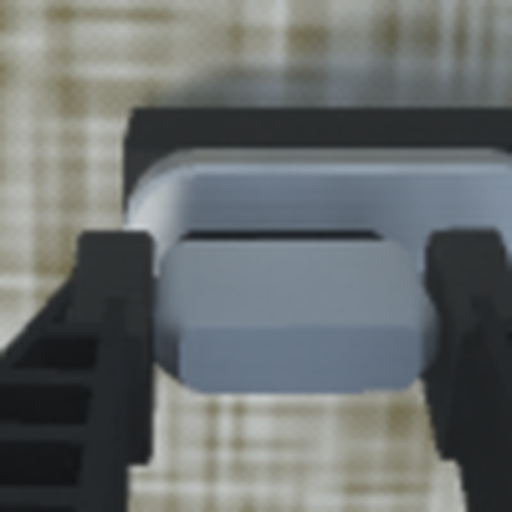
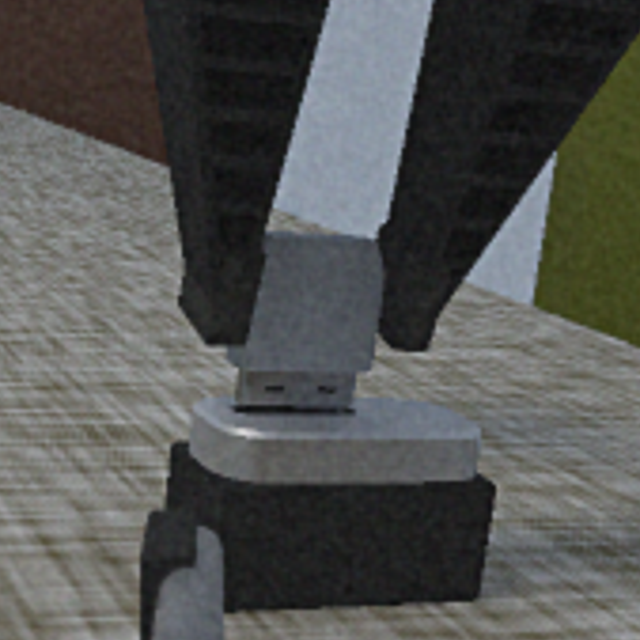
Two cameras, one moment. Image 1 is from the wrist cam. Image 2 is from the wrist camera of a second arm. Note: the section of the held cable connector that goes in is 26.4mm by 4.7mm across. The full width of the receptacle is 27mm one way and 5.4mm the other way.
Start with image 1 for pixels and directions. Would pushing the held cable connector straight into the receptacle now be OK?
Yes. It's lined up and straight, so slide it straight in.
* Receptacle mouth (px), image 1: (280, 253)
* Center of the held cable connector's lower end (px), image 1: (280, 255)
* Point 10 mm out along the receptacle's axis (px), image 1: (285, 278)
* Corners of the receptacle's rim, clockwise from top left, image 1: (179, 234), (381, 233), (379, 271), (180, 272)
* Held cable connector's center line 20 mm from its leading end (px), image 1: (291, 310)
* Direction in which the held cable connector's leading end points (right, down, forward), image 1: [-0.01, -0.20, 0.98]
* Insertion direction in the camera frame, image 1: [0.00, -0.20, 0.98]
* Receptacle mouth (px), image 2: (294, 410)
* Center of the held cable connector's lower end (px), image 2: (294, 404)
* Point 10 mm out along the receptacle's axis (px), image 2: (299, 363)
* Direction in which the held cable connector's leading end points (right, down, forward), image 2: [-0.11, 0.96, 0.25]
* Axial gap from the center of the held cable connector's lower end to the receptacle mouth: 1.2 mm
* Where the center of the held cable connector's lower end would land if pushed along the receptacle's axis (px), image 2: (293, 410)
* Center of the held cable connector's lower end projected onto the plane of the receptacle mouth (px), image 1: (279, 252)
